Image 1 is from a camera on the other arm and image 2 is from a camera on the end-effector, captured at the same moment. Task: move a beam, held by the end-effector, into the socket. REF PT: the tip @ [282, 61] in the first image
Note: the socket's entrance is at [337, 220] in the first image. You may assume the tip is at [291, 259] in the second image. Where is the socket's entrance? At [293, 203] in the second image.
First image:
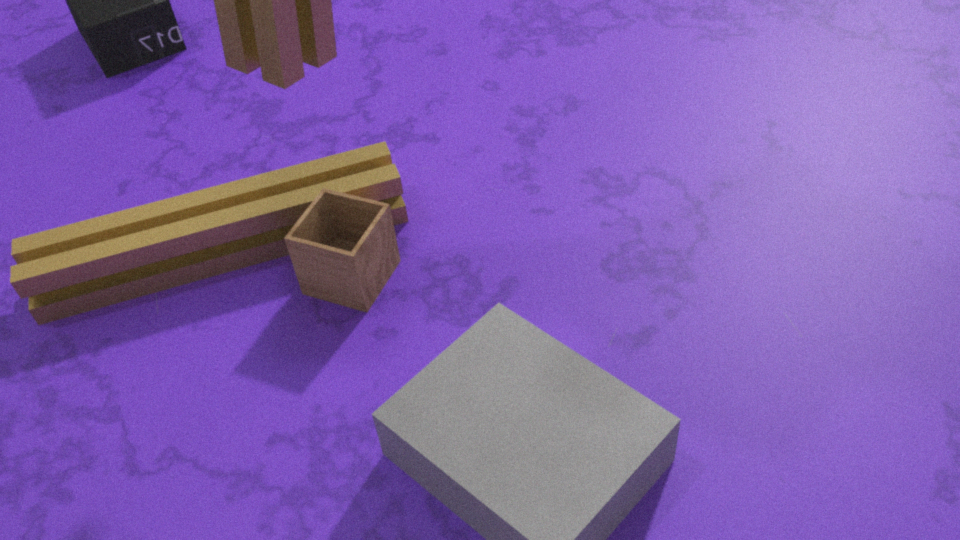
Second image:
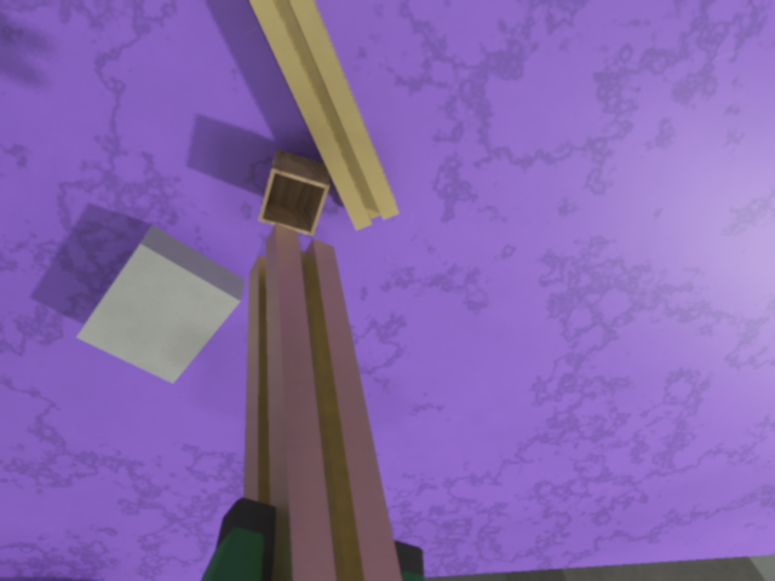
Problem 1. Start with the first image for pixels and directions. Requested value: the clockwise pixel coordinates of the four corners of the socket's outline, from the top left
[324, 191], [383, 206], [351, 251], [290, 236]
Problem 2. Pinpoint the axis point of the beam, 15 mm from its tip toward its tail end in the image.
[274, 7]
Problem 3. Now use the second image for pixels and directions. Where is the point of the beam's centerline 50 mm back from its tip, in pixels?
[300, 370]
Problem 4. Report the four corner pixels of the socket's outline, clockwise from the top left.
[274, 172], [325, 188], [310, 232], [262, 218]
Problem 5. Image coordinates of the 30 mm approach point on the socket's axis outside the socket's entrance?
[290, 236]
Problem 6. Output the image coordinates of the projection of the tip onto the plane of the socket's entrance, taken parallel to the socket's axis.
[297, 193]
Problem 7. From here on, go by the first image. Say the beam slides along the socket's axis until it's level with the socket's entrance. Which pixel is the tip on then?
[324, 216]
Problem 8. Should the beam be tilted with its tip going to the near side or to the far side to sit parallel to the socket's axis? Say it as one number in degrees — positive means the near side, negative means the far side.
-3
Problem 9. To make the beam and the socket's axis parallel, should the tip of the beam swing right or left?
right
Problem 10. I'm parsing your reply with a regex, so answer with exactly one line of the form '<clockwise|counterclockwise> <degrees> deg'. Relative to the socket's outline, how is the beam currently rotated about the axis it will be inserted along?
clockwise 10 deg
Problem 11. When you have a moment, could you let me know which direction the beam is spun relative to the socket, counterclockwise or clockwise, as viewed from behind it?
Clockwise
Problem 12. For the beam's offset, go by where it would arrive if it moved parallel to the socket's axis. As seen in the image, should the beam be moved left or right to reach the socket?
Right
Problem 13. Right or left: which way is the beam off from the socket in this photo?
It's off to the left.
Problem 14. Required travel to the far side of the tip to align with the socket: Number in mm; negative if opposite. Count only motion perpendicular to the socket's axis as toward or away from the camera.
-3
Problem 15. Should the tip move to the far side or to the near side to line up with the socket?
near side
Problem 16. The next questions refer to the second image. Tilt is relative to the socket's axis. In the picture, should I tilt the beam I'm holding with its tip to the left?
No
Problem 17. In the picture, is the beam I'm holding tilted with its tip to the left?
Yes
